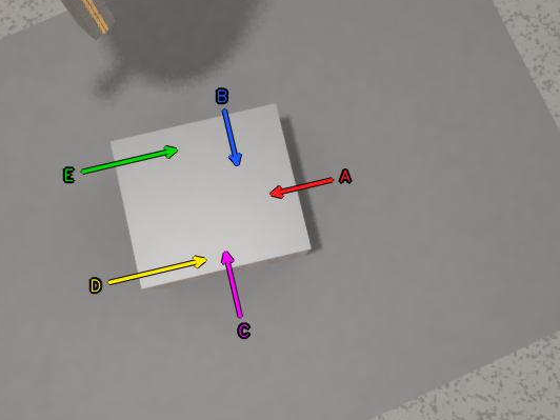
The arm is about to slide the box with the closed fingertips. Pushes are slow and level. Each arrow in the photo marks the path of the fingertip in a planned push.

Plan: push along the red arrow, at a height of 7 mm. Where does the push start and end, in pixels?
From [331, 180] to [272, 193]

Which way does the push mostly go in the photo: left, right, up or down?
left

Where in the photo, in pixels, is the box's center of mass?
[215, 203]

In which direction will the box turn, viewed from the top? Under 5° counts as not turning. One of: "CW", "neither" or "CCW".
neither
